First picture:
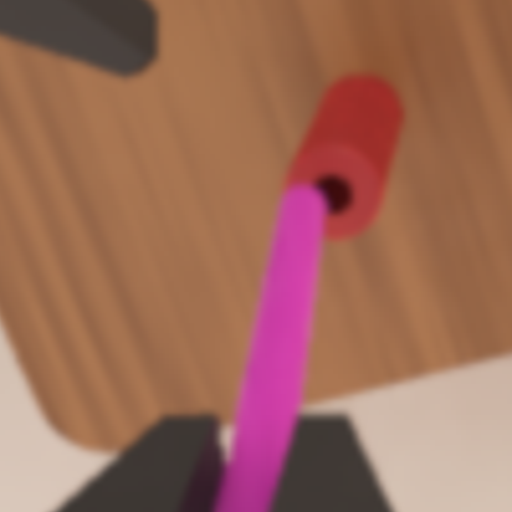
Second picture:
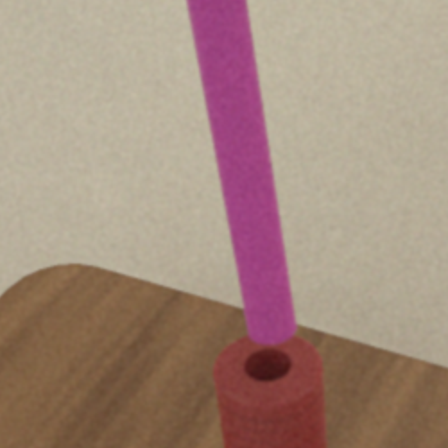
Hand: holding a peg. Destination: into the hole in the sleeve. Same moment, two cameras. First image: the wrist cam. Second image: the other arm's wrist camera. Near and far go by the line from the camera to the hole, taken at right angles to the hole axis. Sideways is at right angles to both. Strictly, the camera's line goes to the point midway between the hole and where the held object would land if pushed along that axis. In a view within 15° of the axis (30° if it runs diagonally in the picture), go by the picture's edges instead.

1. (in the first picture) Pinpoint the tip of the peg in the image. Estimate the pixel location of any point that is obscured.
[302, 206]
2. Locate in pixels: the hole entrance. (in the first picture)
[332, 194]
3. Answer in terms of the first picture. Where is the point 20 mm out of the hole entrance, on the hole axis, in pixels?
[306, 264]
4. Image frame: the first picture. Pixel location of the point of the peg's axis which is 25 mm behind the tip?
[286, 303]
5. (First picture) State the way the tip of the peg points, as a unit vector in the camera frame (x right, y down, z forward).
[-0.11, -0.35, 0.93]
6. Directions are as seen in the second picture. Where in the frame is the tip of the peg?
[272, 328]
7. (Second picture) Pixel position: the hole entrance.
[267, 365]
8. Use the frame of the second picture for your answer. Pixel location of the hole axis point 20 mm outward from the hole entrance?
[250, 195]
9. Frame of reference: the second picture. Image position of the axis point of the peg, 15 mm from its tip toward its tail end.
[248, 189]
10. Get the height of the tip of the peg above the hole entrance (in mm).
6.7
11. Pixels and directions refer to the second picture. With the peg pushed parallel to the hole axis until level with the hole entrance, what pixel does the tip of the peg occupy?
[277, 380]
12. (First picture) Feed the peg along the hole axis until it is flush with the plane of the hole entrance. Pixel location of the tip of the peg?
[311, 186]
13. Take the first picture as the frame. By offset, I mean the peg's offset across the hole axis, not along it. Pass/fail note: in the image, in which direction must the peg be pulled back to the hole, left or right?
Right
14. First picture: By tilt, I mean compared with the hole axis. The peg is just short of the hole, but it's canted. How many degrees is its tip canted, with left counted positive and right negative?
+4.4°
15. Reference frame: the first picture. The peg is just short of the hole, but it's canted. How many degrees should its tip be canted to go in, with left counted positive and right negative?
-4.4°
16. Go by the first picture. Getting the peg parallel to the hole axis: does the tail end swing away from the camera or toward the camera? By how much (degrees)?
2.0° away
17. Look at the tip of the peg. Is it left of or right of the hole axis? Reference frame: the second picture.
right
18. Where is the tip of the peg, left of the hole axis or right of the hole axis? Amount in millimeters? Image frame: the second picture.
0.8 mm right
